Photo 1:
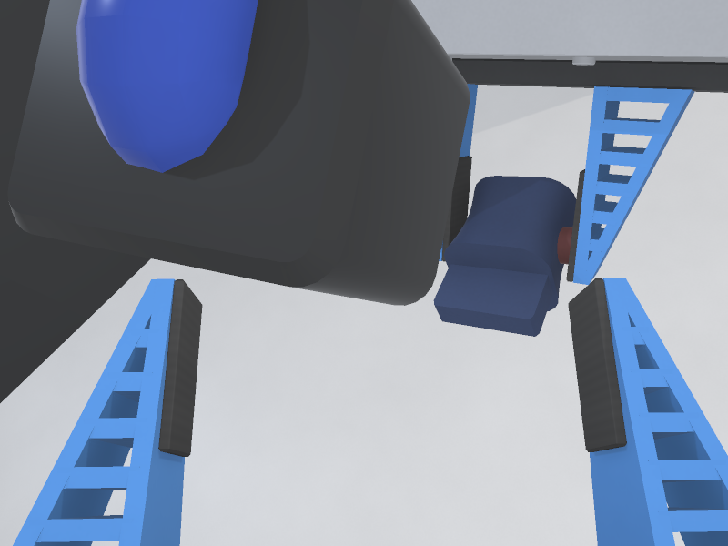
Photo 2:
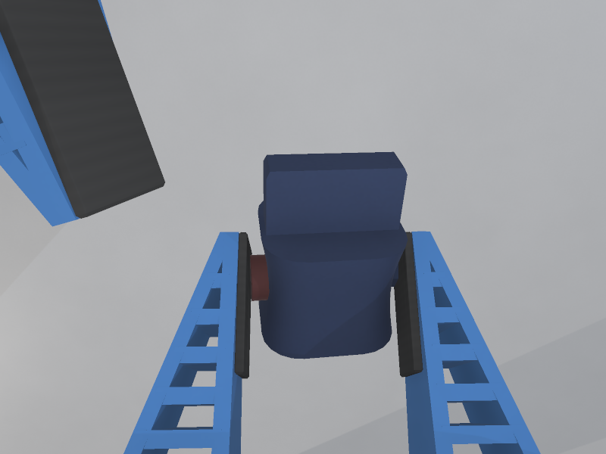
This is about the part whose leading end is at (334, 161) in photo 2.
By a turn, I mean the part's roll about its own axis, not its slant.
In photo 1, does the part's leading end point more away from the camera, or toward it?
toward
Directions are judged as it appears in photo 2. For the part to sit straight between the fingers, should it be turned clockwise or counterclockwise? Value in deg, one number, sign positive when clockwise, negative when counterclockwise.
6.6
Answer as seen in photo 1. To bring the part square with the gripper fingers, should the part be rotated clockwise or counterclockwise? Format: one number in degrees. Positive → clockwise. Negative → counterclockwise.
6.6
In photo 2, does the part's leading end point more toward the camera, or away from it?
toward
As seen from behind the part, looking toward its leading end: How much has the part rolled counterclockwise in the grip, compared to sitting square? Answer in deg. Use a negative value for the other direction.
-6.6
